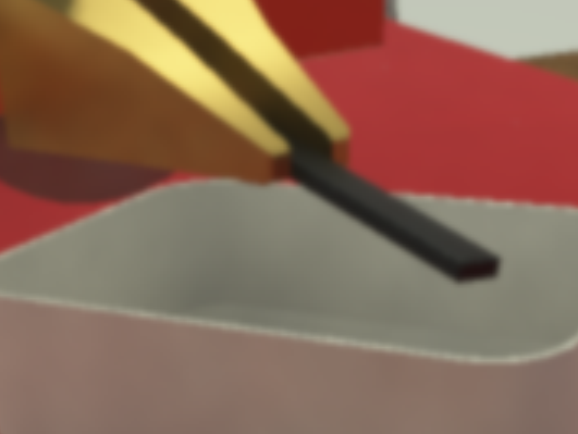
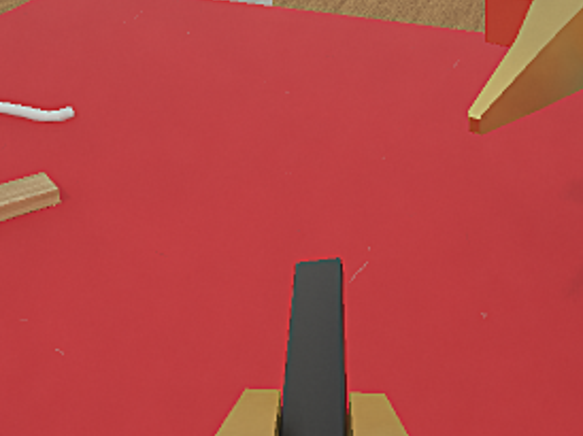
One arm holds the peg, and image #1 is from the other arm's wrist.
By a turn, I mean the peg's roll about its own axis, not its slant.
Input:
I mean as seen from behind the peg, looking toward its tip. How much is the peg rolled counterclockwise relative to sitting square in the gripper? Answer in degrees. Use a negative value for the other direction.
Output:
10

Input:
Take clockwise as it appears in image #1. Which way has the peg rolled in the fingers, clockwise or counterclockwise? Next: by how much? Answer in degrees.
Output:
Clockwise, 10°

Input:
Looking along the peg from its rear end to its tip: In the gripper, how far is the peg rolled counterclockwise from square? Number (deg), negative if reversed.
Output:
10

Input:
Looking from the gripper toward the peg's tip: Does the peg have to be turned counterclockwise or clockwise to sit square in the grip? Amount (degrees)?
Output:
Clockwise, 10°
